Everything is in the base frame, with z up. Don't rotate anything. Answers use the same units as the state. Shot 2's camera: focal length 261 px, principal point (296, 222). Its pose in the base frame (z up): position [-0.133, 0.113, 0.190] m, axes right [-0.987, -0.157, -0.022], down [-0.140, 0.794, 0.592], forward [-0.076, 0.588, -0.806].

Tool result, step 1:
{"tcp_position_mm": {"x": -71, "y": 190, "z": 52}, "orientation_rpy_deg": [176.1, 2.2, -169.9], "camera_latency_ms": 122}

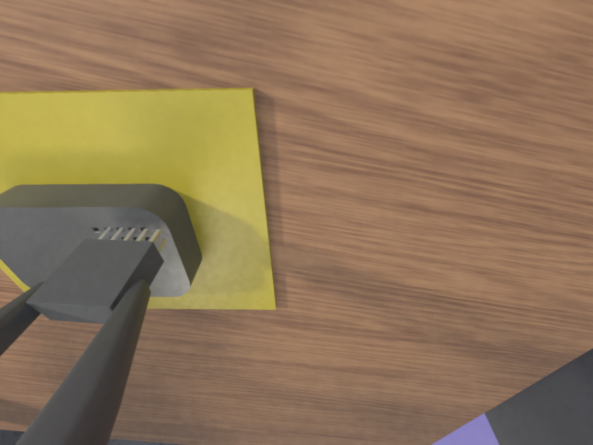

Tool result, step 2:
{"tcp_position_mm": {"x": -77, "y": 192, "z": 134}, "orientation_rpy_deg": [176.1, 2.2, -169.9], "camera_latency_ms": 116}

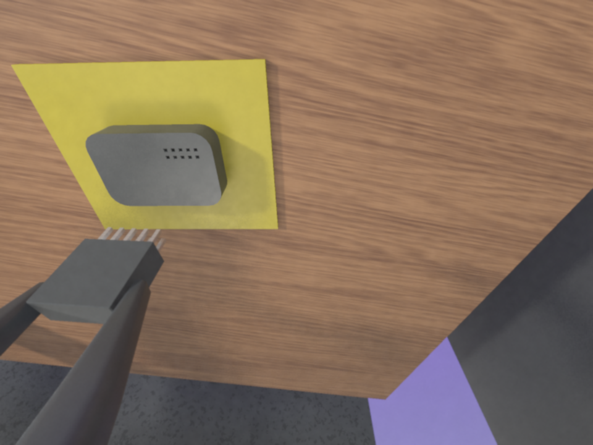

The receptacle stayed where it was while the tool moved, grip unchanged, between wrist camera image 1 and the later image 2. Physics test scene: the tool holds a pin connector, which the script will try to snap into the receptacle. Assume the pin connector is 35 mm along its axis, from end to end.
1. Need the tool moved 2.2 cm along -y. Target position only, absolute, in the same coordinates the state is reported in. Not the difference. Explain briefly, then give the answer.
Now at {"x": -77, "y": 192, "z": 134}
Move by {"x": 0, "y": -22, "z": 0}
x: -77 + 0 = -77
y: 192 - 22 = 170
z: 134 + 0 = 134
=> {"x": -77, "y": 170, "z": 134}
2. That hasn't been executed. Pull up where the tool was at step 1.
{"x": -71, "y": 190, "z": 52}
